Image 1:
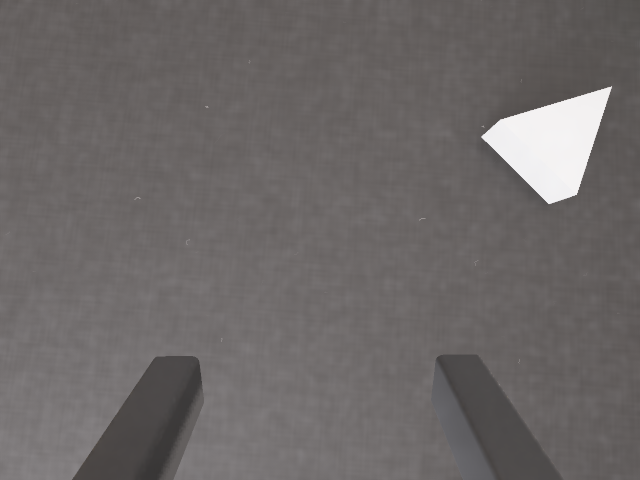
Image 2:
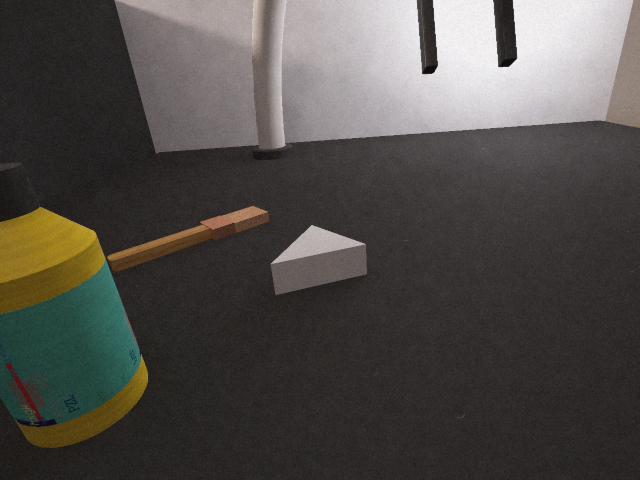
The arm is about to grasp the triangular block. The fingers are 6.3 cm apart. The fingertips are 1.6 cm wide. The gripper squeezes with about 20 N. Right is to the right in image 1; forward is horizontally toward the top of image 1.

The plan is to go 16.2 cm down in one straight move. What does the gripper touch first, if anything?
The table
